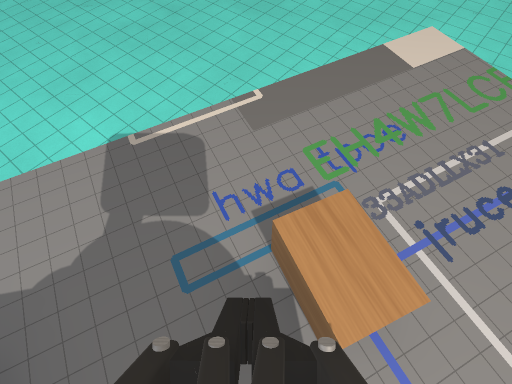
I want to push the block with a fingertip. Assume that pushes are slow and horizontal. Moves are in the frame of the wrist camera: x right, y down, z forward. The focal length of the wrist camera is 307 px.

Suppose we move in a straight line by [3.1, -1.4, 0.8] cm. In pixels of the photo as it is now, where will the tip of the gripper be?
[325, 274]

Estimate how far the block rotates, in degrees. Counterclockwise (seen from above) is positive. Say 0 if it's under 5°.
0

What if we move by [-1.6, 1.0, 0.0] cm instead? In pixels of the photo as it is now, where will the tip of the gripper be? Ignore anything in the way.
[206, 341]

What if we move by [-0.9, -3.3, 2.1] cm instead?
[229, 225]
